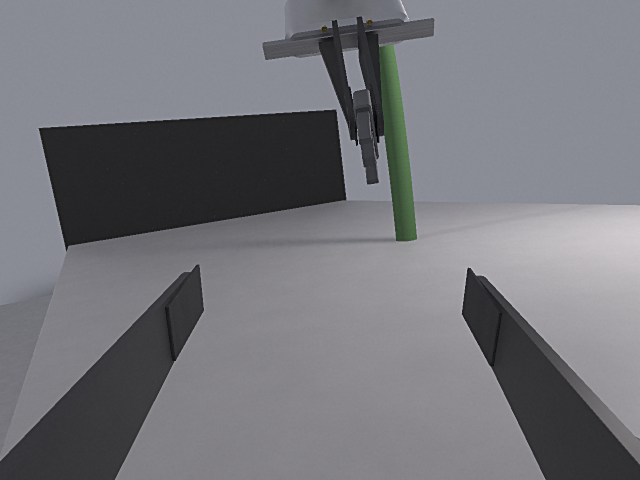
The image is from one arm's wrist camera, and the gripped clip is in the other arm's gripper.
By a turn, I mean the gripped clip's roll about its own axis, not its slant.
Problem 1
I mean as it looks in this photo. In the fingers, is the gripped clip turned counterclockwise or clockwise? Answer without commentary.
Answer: Counterclockwise
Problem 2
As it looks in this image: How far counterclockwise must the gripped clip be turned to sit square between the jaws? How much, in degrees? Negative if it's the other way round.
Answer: -6.1
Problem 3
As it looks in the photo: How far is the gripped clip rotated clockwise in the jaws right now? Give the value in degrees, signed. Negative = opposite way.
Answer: -6.1
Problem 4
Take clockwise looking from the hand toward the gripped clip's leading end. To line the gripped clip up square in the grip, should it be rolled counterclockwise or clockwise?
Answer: Counterclockwise
